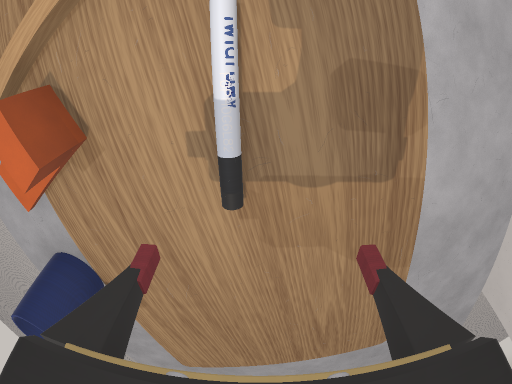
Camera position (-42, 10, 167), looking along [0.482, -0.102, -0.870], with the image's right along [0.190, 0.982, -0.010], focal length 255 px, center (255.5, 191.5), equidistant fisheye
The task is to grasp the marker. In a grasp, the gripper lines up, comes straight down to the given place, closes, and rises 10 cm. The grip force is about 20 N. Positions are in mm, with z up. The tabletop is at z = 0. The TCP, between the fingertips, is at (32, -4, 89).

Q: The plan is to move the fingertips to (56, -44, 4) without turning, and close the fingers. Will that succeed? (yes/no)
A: no
